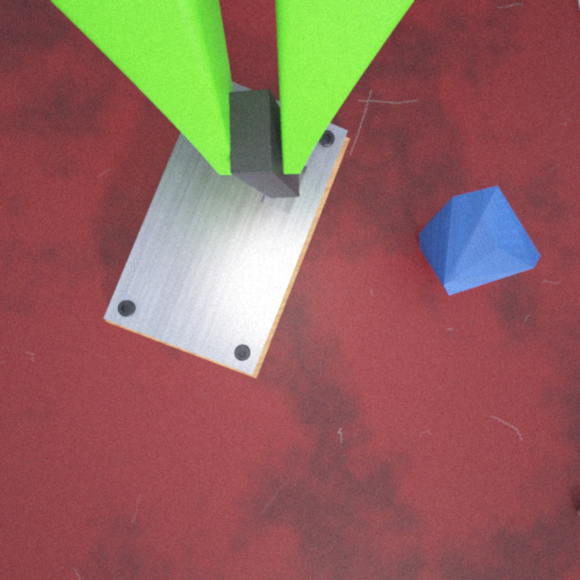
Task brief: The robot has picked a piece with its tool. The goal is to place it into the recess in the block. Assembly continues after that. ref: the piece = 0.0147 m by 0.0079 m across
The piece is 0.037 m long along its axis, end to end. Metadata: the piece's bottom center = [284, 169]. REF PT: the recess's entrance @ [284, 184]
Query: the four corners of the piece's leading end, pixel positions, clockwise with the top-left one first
[269, 142], [298, 140], [299, 197], [270, 198]
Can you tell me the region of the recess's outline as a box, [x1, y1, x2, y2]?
[260, 154, 307, 213]
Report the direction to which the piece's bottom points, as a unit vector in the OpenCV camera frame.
[0.16, -0.08, 0.98]
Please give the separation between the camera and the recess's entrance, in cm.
14.4 cm
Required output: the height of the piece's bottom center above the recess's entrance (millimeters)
23.4
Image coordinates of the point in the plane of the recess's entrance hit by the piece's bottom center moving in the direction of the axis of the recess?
[279, 191]
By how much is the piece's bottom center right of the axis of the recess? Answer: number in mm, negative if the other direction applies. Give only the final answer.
-0.9
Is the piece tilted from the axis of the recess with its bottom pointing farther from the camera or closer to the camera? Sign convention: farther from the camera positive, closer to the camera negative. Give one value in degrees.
+9
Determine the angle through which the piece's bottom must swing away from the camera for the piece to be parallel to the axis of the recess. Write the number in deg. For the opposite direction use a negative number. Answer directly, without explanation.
-9
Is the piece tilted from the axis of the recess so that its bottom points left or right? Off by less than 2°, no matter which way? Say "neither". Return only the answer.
Right
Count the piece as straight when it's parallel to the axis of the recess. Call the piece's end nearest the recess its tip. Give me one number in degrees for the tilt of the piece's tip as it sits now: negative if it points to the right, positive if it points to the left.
-12°
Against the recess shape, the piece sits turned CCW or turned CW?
CCW
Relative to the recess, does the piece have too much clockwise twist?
No.
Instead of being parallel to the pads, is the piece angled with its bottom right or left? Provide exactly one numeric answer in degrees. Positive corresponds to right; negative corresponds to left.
+9
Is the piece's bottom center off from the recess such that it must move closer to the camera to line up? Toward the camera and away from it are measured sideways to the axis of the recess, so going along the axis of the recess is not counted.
No
